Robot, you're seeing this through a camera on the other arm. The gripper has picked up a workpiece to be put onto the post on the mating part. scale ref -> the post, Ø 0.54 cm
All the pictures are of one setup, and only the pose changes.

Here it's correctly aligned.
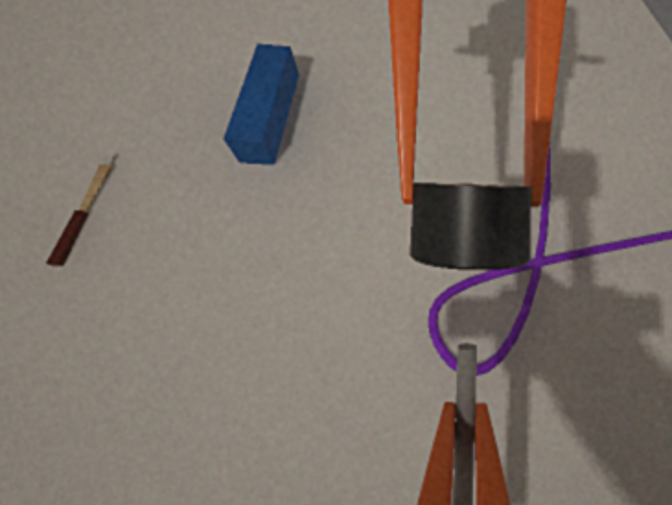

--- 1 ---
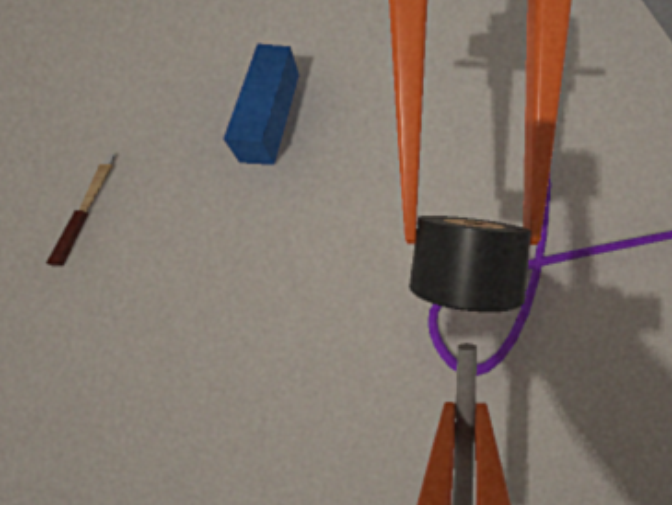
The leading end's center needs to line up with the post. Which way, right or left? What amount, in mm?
Right, 1 mm

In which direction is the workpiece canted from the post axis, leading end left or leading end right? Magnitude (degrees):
Left, 5°

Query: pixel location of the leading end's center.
(466, 294)

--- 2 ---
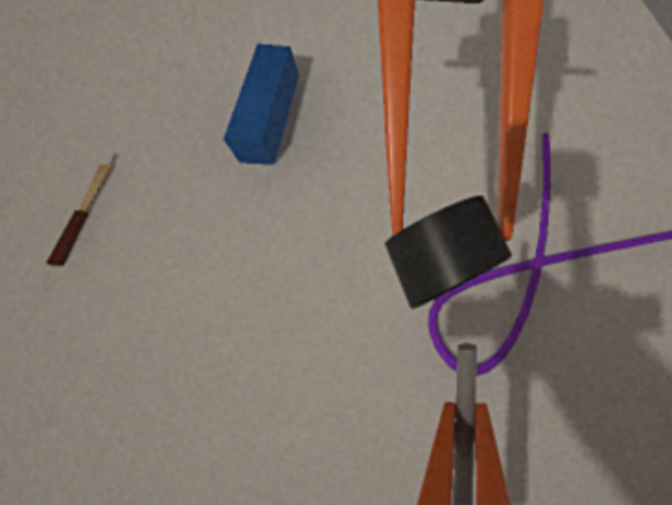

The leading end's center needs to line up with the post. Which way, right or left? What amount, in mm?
Right, 2 mm

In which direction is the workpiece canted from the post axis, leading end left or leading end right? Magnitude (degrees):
Right, 28°

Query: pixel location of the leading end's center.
(463, 282)

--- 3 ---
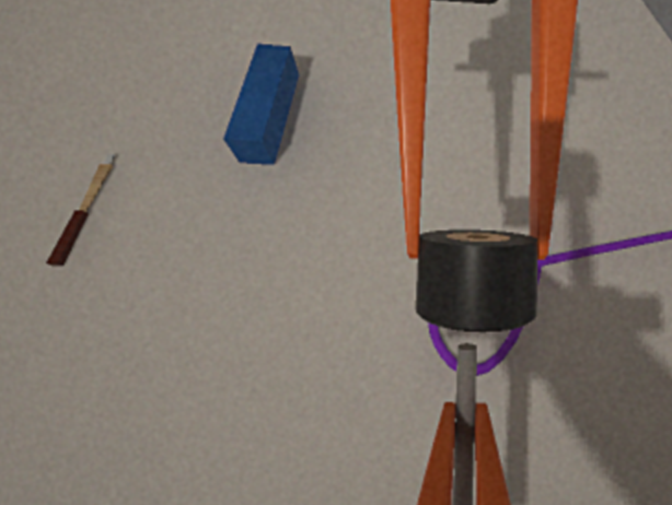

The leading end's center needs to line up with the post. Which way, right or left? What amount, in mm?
Left, 2 mm

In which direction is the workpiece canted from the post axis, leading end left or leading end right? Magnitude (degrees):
0°

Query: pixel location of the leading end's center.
(476, 312)

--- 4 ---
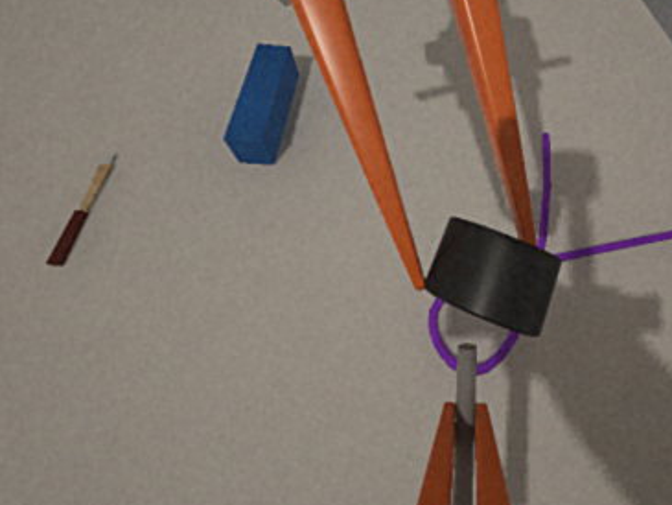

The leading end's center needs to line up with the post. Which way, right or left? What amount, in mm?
Left, 3 mm

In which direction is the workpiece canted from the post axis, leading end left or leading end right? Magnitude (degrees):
Left, 19°

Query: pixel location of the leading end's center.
(479, 311)

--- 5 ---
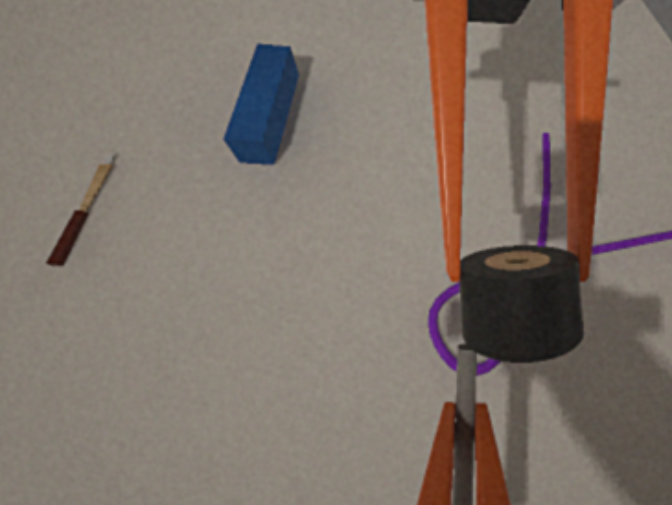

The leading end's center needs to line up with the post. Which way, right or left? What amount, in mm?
Left, 15 mm

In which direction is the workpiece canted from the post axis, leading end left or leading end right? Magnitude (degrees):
Right, 5°

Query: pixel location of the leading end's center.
(522, 333)
